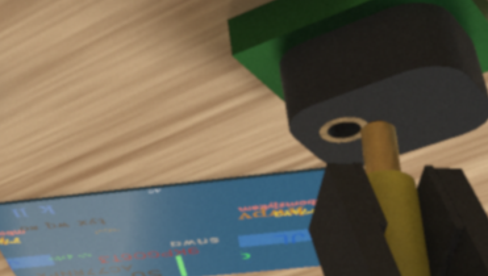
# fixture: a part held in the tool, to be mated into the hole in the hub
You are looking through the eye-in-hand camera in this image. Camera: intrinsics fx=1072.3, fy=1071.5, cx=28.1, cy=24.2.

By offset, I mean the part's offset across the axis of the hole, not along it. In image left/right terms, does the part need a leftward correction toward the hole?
Yes
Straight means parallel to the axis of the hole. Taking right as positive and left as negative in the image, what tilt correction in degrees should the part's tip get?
-3.8°
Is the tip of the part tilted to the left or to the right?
The tip is tilted to the right.
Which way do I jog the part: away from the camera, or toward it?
away
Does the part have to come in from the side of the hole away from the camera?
No
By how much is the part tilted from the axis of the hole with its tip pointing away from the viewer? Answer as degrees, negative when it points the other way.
2.6
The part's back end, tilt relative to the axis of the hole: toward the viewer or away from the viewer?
toward
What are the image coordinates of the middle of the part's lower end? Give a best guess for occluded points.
(377, 126)
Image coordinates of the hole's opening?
(344, 129)
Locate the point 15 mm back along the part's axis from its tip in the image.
(388, 207)
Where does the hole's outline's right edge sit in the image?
(361, 127)
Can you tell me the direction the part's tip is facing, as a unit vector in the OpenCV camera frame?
[0.08, -0.79, 0.61]
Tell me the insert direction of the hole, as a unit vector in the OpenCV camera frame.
[0.01, -0.80, 0.60]
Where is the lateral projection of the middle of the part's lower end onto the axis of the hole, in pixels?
(351, 166)
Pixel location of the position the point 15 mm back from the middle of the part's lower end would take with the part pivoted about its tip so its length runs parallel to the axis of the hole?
(395, 208)
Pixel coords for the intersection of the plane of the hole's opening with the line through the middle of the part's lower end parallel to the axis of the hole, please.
(369, 89)
